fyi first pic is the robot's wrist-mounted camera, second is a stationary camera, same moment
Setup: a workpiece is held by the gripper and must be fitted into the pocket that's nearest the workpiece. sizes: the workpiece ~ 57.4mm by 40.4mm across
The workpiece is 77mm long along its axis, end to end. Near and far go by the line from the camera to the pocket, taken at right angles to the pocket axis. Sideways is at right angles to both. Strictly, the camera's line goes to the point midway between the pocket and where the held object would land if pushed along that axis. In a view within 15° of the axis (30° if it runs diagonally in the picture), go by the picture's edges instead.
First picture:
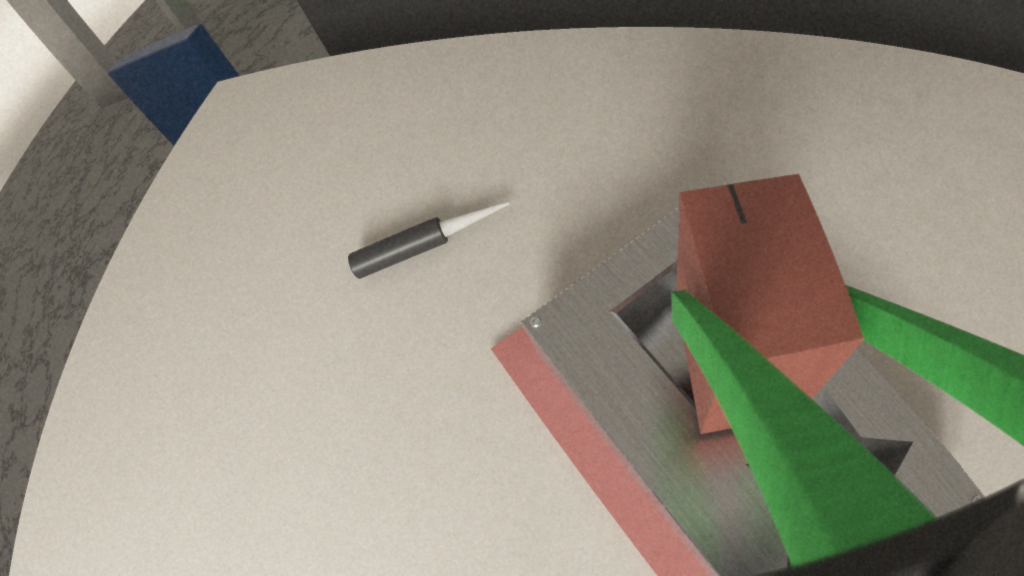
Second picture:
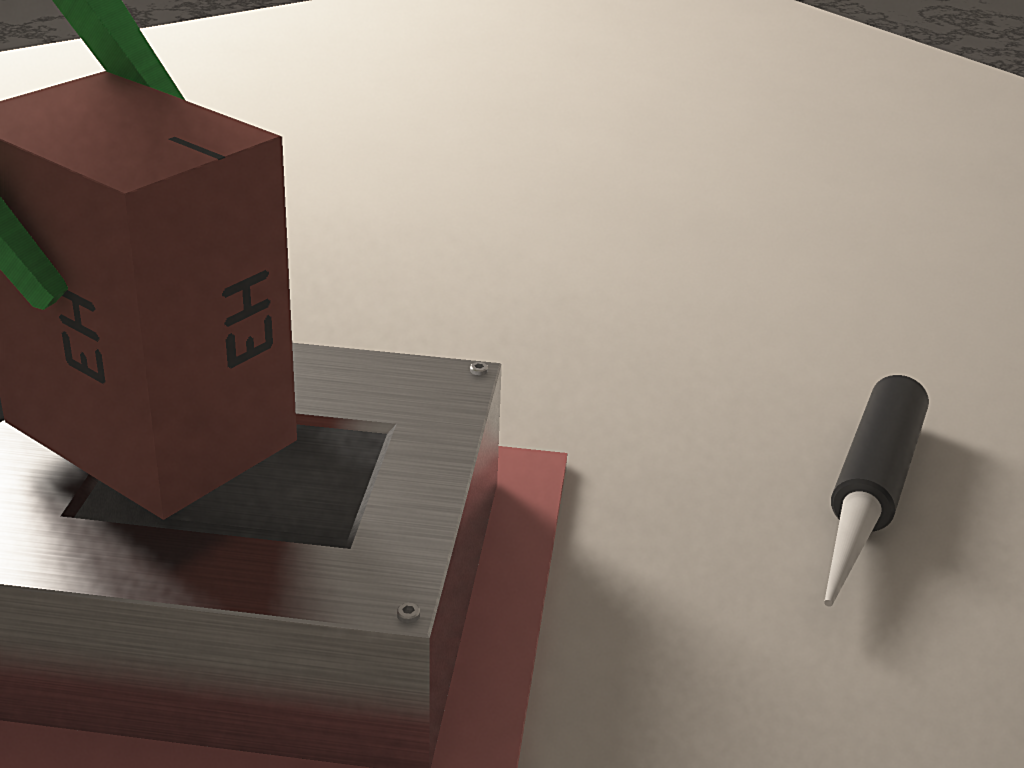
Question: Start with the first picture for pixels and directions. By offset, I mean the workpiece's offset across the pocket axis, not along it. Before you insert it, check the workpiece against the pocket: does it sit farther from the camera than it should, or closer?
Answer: Closer

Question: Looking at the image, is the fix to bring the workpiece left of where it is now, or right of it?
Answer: The fix is to bring it left.

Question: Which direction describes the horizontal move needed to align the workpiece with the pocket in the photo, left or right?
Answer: Left

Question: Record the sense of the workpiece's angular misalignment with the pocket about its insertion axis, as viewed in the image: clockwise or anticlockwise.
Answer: clockwise
